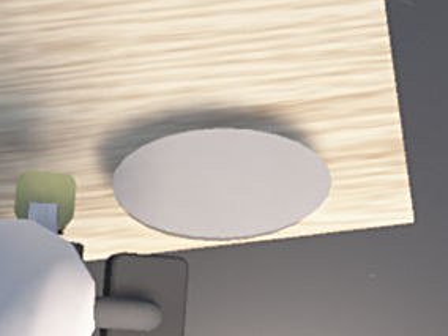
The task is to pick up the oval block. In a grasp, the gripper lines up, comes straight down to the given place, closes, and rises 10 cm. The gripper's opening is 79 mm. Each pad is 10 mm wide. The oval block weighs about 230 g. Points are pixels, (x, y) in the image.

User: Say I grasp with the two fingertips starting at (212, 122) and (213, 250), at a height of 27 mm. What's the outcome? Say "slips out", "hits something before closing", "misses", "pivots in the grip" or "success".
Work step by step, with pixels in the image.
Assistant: Way in: clear.
The fingers overlap it by 10 mm from their tips.
Width at the pads: 65 mm
Once gripped, the pads press on it head-on.
Weight: about 230 g
Center of mass: (221, 186), 5 mm horizontally from the middle of where it's gripped
The pads can hold that.
Answer: success
